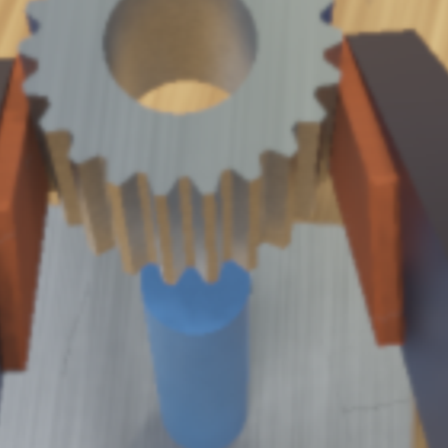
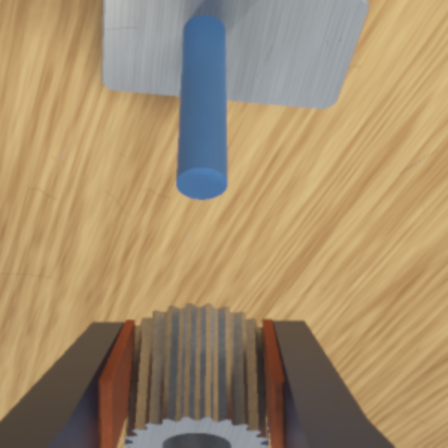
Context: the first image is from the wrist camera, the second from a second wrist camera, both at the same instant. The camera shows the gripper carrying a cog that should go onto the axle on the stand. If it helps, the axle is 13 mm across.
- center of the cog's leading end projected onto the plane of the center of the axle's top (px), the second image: (201, 184)
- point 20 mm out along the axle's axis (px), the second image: (200, 253)
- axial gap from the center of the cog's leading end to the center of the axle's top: 40.4 mm
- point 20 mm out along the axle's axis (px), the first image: (191, 219)
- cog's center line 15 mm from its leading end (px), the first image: (182, 78)
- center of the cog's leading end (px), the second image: (198, 336)
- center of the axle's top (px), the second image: (201, 184)
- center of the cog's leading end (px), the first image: (187, 144)
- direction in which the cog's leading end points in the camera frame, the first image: [0.03, 0.55, 0.84]
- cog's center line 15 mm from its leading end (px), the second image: (197, 407)
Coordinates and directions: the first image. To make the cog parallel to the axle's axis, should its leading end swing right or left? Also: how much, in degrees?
0 degrees
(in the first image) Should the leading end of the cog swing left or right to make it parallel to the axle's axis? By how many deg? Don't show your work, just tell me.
0 degrees
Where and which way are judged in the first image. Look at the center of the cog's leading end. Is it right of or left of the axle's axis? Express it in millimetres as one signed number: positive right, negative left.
+0.1
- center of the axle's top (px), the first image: (195, 279)
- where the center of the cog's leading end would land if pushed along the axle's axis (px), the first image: (196, 279)
